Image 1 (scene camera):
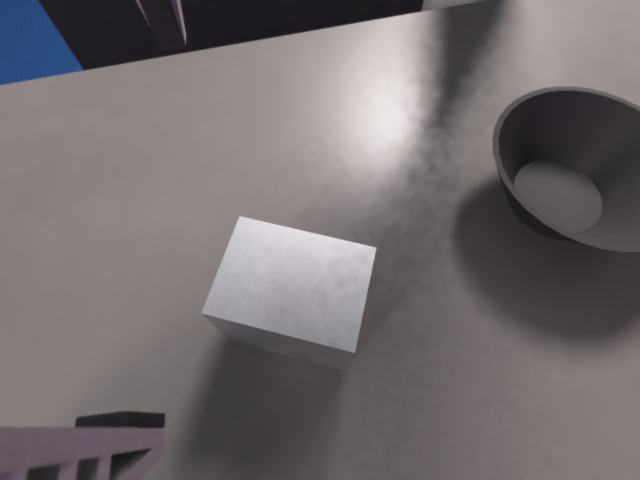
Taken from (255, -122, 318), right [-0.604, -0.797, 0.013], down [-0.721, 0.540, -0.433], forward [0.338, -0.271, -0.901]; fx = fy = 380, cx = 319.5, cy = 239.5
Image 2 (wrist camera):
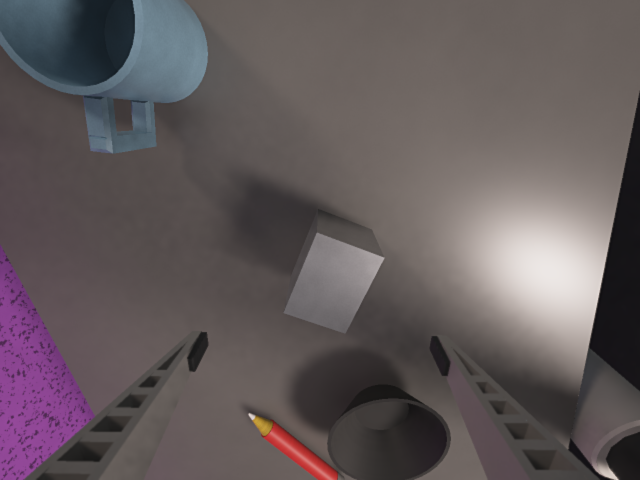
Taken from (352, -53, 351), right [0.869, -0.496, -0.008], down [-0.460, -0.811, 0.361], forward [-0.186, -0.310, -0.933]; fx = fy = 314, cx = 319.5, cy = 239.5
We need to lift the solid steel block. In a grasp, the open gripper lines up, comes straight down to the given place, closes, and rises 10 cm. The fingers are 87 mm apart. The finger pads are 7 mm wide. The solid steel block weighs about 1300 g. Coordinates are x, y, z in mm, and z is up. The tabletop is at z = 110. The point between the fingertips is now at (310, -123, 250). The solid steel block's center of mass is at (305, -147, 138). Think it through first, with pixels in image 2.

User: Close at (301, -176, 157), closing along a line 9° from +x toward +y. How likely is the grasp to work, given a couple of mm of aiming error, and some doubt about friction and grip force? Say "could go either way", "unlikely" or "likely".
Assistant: Open fingertips: (300, 343) and (396, 279)
Their height above the table: 47 mm
Way in: clear.
The fingers overlap it by 8 mm from their tips.
They meet a corner or a slope.
That's too steep for friction to hold.
Answer: unlikely
